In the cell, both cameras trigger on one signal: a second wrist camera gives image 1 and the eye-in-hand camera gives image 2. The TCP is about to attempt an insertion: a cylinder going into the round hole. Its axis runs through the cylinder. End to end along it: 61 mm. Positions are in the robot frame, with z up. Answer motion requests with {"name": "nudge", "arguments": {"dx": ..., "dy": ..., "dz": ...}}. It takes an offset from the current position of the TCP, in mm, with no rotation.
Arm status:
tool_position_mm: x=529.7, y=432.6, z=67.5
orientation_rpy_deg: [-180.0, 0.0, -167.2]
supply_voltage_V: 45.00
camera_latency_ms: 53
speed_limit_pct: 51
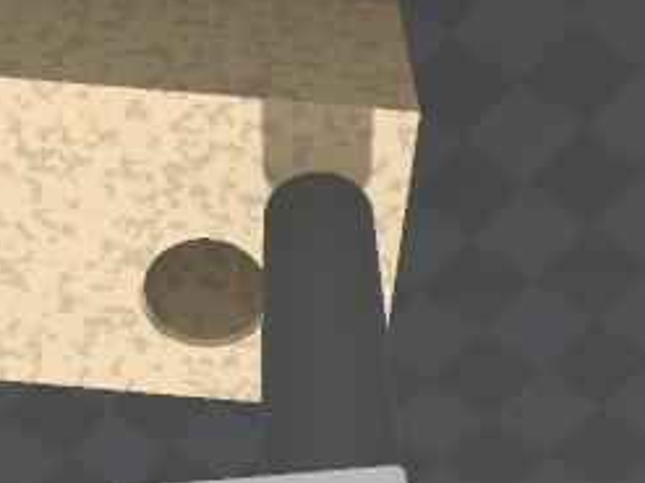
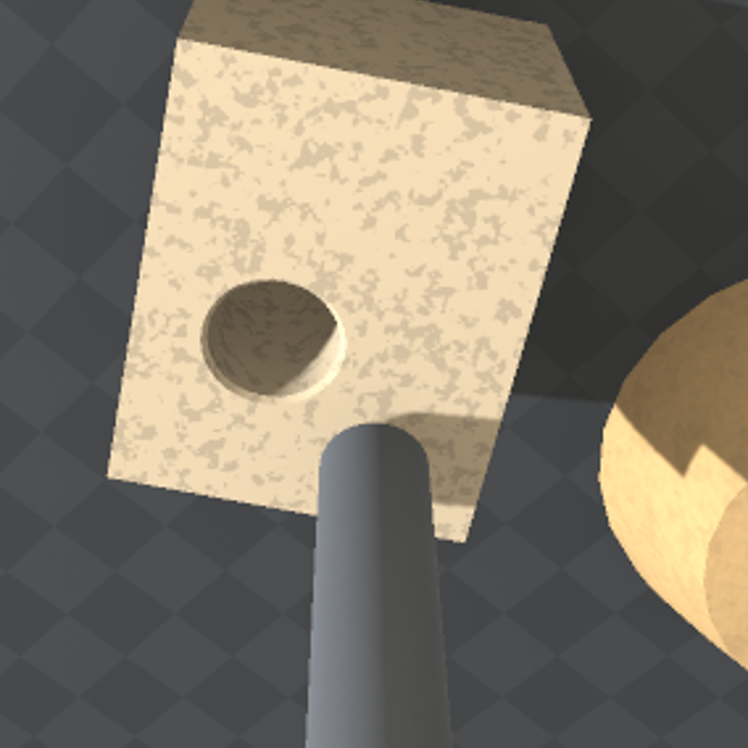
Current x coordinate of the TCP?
529.7 mm

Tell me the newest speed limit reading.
51%
